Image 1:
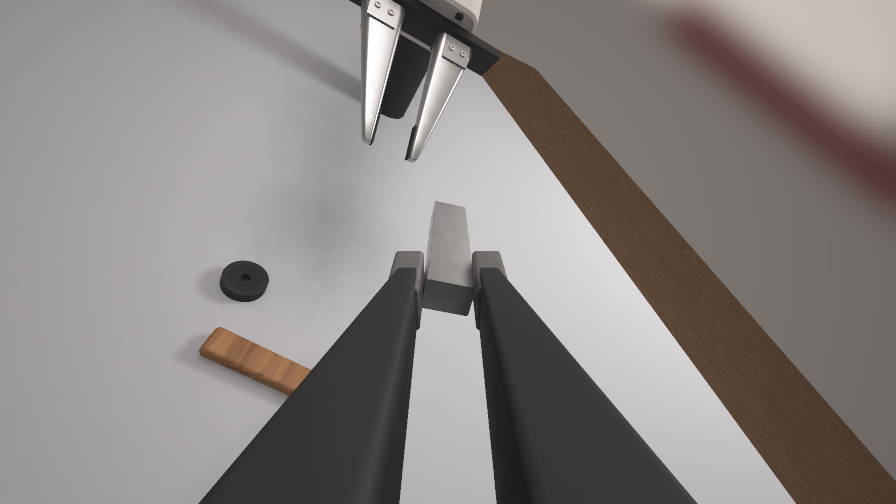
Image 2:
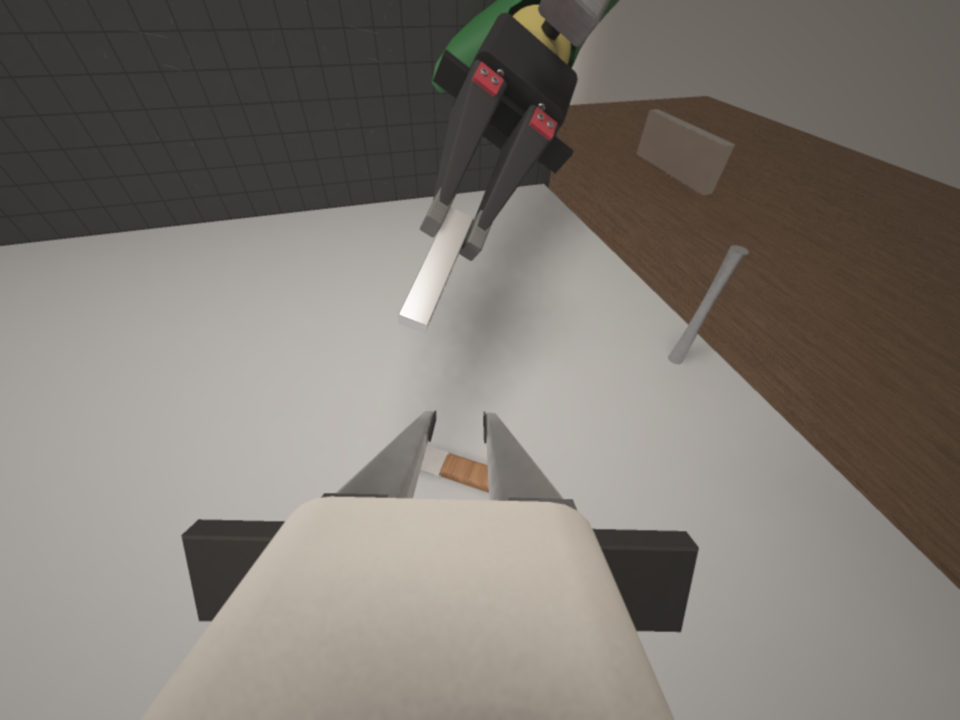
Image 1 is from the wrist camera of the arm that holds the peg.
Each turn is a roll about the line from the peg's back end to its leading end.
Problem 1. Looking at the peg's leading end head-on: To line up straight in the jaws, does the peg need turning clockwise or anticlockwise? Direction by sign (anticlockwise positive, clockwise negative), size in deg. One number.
-13
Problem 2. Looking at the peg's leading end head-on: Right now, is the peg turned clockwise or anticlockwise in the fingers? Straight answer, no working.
anticlockwise
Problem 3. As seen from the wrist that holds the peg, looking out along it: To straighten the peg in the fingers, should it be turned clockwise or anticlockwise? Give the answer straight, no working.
anticlockwise
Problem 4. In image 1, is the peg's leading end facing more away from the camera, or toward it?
away
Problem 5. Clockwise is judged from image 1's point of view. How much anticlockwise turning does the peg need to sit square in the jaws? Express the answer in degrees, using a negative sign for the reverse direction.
13
